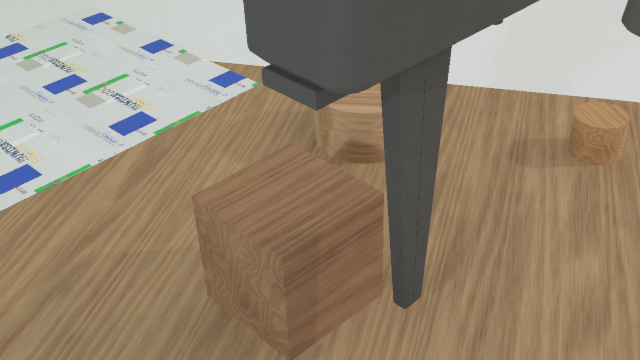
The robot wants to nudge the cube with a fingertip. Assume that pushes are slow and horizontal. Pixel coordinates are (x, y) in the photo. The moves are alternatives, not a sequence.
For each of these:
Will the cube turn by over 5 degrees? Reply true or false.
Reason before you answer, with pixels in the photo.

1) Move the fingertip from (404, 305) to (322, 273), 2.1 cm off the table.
Center of mass: (291, 247)
Looking along the push, its line passes 0.1 cm left of the center of mass.
That leaves almost no lever to turn it.
Answer: false

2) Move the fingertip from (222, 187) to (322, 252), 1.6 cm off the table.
Center of mass: (291, 247)
Looking along the push, its line passes 1.7 cm left of the center of mass.
Pushing on the left turns it clockwise.
Answer: true

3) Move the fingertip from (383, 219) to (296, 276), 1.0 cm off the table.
Center of mass: (291, 247)
The line of the push goes through the center of mass.
That leaves almost no lever to turn it.
Answer: false

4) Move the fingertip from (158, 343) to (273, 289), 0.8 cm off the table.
Center of mass: (291, 247)
The line of the push goes through the center of mass.
That leaves almost no lever to turn it.
Answer: false

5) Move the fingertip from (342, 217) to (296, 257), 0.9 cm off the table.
Center of mass: (291, 247)
Looking along the push, its line passes 0.9 cm right of the center of mass.
Pushing on the right turns it counterclockwise.
Answer: true

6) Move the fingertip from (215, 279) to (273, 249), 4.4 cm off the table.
Center of mass: (291, 247)
Looking along the push, its line passes 1.2 cm right of the center of mass.
Pushing on the right turns it counterclockwise.
Answer: true

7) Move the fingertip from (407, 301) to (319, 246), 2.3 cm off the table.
Center of mass: (291, 247)
Looking along the push, its line passes 1.4 cm right of the center of mass.
Pushing on the right turns it counterclockwise.
Answer: true

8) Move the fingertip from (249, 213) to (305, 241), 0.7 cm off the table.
Center of mass: (291, 247)
Looking along the push, its line passes 2.6 cm left of the center of mass.
Pushing on the left turns it clockwise.
Answer: true
